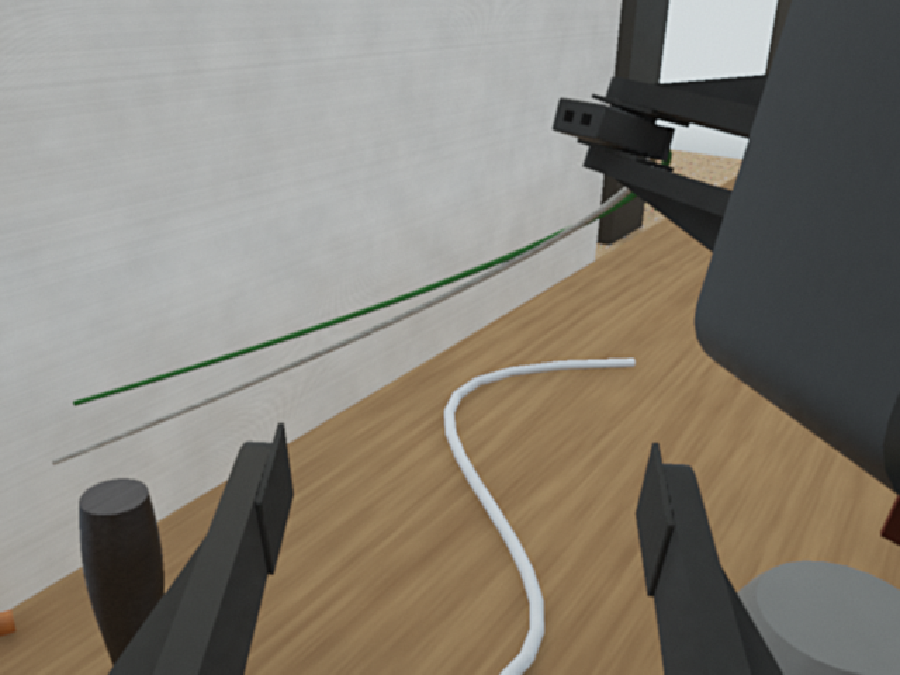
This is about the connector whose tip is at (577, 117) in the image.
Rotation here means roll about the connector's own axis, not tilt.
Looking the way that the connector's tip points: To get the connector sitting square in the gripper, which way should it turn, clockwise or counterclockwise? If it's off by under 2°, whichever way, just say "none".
counterclockwise
